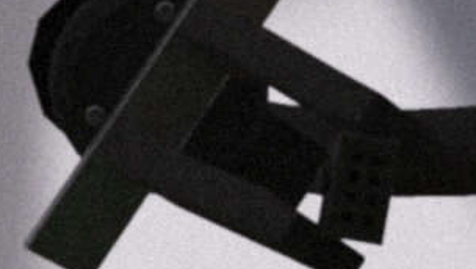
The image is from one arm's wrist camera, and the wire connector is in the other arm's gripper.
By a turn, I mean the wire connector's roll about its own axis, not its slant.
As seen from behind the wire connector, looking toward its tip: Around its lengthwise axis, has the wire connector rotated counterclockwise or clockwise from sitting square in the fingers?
clockwise

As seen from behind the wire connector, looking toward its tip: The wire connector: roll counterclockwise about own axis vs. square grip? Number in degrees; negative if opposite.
-24

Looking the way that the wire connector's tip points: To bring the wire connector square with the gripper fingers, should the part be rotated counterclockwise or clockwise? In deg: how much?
counterclockwise, 24°
